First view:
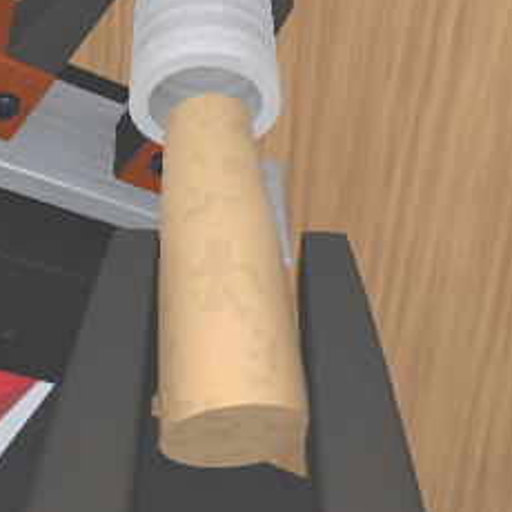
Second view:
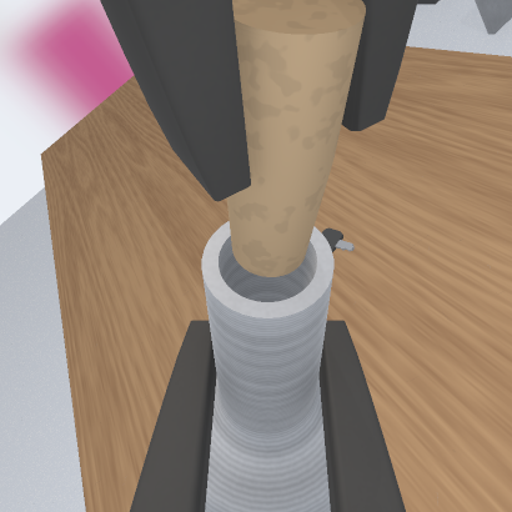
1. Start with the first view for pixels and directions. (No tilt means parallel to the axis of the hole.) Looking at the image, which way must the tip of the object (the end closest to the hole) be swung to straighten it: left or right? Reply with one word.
right
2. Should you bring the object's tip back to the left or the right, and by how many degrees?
The right, 3.2°
